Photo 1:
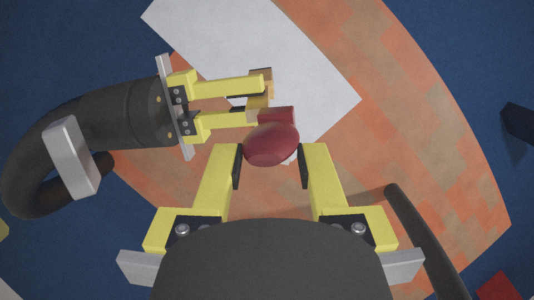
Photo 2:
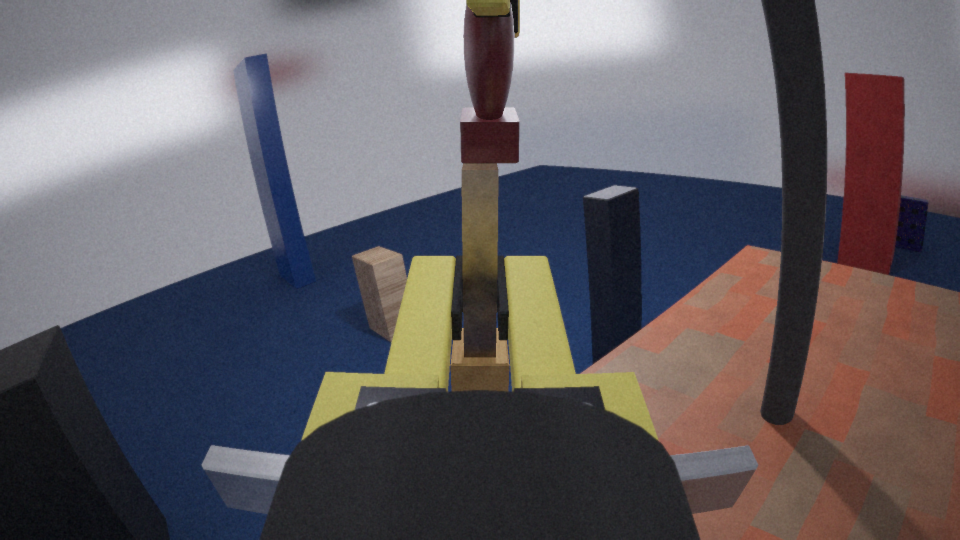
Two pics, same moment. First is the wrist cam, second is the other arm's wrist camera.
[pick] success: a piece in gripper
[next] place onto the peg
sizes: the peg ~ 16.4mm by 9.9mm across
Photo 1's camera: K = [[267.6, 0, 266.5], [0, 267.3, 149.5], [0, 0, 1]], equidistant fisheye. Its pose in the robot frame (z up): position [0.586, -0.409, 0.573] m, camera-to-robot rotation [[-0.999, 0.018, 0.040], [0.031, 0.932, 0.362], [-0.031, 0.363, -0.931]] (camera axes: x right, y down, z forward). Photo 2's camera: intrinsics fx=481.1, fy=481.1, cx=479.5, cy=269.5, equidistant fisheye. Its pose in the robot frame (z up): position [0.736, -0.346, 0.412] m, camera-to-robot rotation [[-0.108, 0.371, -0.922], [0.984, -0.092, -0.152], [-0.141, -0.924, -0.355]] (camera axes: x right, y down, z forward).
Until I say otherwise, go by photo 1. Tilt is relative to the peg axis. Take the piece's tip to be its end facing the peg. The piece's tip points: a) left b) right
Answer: b
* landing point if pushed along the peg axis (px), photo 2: (489, 159)
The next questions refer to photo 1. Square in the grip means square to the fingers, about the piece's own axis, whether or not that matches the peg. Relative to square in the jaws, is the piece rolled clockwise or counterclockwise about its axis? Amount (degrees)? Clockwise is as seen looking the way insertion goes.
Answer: counterclockwise, 7°
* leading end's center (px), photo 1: (278, 117)
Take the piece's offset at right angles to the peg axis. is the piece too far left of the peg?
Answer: no
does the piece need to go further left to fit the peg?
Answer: yes
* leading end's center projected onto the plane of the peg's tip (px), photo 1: (278, 116)
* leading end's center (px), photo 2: (489, 152)
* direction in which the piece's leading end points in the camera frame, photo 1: [0.16, -0.49, 0.86]
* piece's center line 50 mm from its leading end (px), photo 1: (266, 154)
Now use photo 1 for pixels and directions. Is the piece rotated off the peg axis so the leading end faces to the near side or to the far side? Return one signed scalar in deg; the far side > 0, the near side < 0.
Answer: -1
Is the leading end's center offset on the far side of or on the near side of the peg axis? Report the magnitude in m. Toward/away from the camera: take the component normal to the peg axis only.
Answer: far side, 0.001 m
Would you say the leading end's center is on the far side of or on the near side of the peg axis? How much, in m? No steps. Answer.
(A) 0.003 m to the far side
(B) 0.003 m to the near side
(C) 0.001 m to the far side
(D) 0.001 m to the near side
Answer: C
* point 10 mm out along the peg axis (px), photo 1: (256, 121)
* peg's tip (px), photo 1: (257, 115)
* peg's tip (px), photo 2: (480, 165)
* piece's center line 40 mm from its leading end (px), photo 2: (488, 25)
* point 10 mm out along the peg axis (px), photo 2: (480, 130)
